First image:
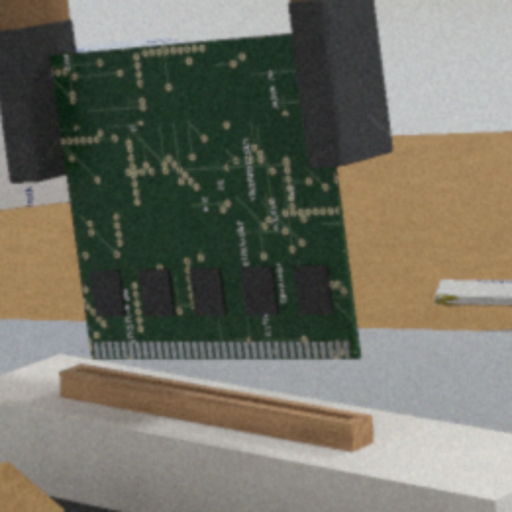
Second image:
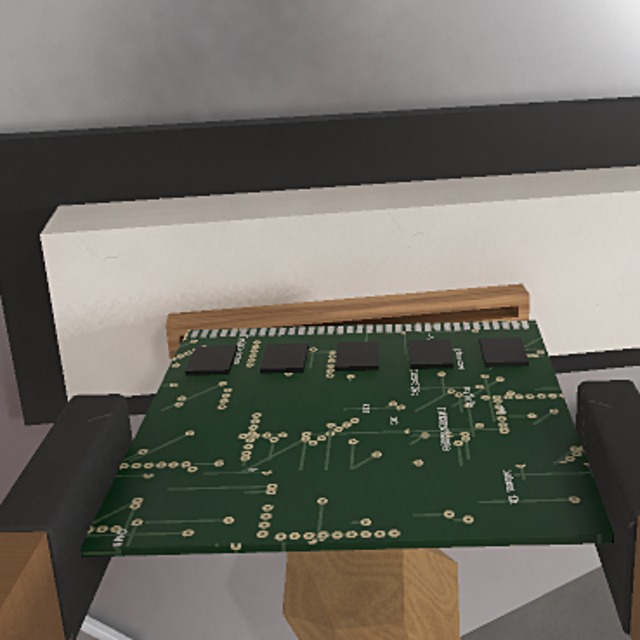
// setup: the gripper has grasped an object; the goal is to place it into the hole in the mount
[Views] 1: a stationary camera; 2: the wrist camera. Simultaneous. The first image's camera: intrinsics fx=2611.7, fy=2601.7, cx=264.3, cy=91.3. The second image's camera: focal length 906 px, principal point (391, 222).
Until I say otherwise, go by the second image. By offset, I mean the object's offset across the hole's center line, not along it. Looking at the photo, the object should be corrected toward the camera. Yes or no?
No

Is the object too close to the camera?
Yes.

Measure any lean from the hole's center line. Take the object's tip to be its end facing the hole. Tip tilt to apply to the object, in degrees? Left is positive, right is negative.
+7.7°

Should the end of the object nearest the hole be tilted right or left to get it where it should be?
left

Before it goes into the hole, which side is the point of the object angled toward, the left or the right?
It's angled toward the right.

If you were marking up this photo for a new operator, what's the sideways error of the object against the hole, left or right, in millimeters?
Right, 1.6 mm

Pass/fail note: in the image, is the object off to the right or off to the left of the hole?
Off to the right

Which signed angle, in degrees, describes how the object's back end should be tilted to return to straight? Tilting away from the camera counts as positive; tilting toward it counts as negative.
+2.4°
